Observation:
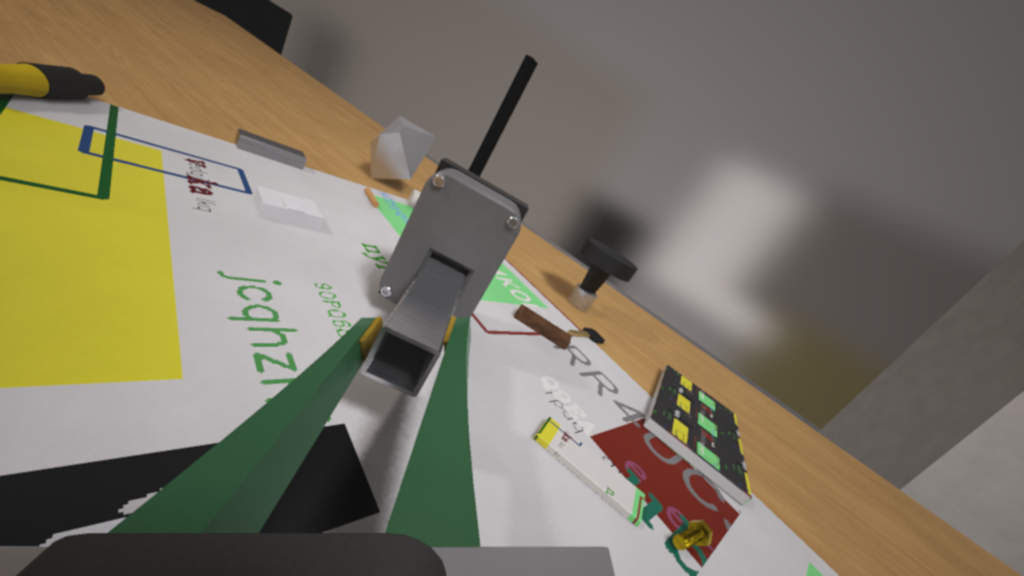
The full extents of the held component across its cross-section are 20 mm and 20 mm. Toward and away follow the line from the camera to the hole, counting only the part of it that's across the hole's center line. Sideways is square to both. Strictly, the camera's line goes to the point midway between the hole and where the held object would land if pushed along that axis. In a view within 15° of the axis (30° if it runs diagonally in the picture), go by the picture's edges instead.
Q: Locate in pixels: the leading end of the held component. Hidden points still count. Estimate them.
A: (439, 283)
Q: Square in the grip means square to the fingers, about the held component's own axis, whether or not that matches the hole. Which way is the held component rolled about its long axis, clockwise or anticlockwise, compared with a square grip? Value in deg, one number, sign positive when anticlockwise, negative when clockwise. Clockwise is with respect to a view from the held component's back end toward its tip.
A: -29
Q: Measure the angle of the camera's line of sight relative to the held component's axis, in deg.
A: 23
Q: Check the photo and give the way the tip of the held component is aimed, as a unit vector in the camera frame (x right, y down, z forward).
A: [0.00, -0.37, 0.93]
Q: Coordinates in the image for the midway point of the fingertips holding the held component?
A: (417, 326)
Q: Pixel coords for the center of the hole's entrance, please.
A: (441, 279)
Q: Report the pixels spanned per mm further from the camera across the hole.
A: 1.8
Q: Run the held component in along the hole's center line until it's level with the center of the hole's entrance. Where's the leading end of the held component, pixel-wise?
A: (441, 279)
